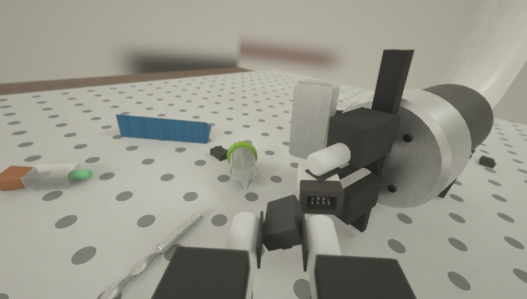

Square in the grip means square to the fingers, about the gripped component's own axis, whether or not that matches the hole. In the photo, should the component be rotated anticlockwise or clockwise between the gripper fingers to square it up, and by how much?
It should be rotated 27° clockwise between the fingers.
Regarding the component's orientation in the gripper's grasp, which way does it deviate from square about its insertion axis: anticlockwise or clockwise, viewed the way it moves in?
Anticlockwise
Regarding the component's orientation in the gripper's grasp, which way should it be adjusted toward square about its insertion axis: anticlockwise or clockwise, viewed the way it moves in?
Clockwise
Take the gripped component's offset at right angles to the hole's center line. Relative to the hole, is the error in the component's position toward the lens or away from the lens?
Toward the lens
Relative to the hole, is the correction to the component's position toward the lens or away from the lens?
Away from the lens
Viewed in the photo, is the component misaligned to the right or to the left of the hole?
Left
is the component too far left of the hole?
yes
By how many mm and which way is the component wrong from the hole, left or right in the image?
16.1 mm left
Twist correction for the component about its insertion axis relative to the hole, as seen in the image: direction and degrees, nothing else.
clockwise 27°
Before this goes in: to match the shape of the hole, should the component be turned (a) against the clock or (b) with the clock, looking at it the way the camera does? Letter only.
b
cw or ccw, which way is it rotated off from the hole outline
ccw
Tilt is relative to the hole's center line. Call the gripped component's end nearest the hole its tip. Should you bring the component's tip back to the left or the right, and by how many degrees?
The left, 4°
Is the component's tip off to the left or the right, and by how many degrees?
The right, 4°
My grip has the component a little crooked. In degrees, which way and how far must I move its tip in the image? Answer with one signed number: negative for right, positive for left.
4°
